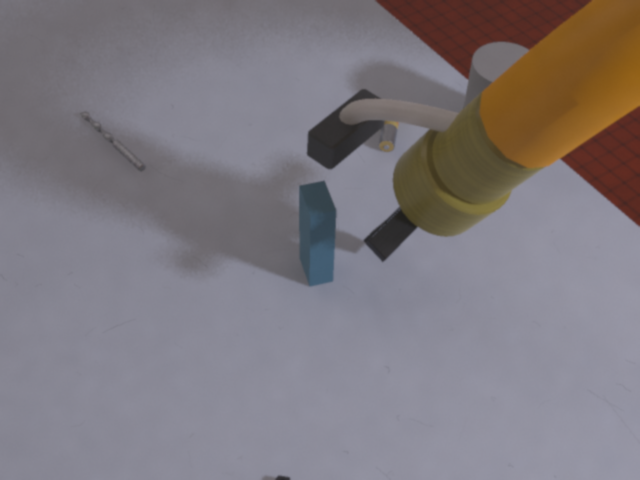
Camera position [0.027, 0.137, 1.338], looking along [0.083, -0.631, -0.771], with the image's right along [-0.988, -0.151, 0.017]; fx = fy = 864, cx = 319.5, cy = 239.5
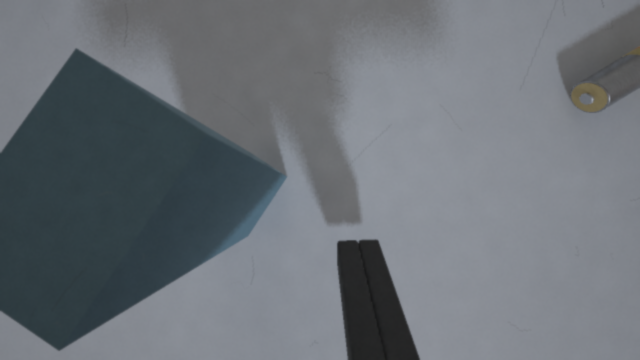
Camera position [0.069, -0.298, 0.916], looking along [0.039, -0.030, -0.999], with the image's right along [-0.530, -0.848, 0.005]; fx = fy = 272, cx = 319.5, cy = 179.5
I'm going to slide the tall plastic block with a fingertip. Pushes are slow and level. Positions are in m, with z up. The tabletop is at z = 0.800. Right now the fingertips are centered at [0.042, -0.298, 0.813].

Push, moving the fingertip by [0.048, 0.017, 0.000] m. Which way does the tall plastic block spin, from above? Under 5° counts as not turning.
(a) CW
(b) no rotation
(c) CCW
c

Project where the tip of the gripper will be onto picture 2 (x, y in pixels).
[250, 169]

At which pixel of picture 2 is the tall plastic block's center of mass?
[209, 194]

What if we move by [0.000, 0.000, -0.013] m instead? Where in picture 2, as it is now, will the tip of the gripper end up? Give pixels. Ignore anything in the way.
[353, 246]

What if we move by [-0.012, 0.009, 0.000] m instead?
[354, 295]

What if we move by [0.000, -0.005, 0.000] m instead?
[368, 246]

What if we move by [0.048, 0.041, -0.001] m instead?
[197, 203]
